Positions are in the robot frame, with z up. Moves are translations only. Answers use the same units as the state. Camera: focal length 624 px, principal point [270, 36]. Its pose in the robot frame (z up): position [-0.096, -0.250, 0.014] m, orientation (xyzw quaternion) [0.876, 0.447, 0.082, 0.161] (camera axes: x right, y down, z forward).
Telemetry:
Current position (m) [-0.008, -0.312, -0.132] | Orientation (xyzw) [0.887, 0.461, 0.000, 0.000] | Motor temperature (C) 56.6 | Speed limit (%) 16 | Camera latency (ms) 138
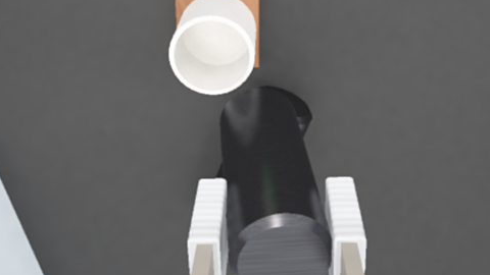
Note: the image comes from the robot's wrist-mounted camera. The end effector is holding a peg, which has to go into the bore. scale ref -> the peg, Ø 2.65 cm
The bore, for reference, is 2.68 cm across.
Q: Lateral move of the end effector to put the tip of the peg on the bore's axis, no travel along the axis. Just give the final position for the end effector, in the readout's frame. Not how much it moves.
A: [-0.033, -0.314, -0.132]

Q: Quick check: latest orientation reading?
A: [0.887, 0.461, 0.000, 0.000]
